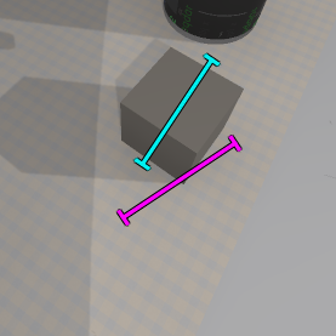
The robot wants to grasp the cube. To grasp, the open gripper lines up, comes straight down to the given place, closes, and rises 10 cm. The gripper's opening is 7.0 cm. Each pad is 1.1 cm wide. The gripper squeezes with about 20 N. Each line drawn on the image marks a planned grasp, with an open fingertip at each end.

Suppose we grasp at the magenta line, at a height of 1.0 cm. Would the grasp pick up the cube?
No.
